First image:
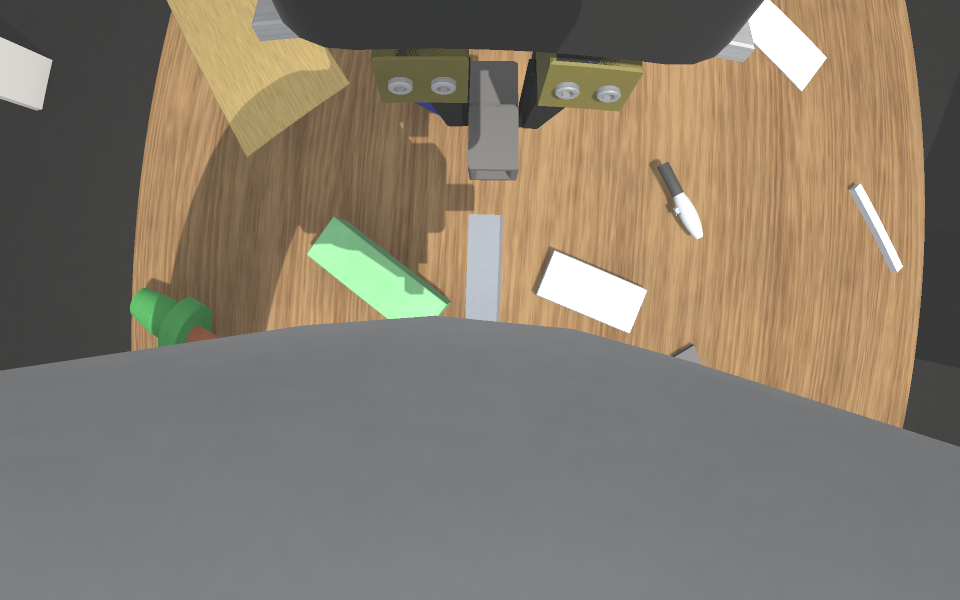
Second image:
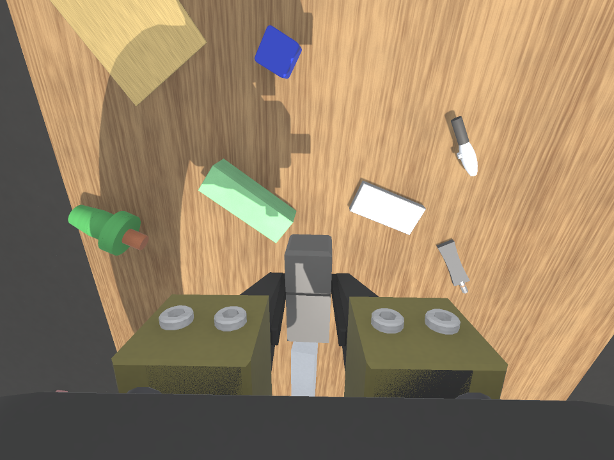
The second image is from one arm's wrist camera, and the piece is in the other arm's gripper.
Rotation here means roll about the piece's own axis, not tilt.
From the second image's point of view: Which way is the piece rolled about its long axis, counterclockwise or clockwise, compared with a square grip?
clockwise
